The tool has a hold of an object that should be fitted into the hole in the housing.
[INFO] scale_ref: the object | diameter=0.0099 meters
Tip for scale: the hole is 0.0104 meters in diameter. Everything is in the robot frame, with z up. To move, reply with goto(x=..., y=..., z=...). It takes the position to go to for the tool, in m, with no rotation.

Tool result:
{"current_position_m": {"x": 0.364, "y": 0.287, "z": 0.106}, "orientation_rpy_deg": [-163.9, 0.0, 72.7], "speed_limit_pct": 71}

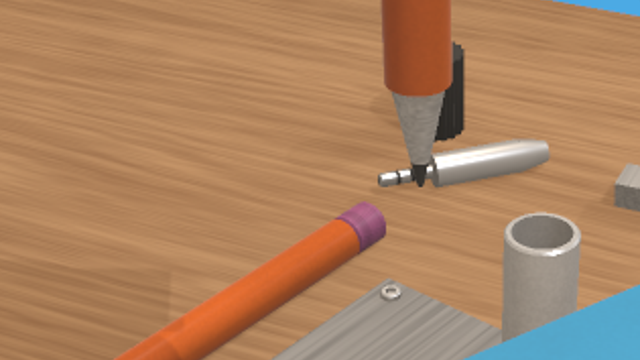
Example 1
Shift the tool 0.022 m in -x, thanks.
goto(x=0.342, y=0.287, z=0.106)
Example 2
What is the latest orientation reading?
[-163.9, 0.0, 72.7]
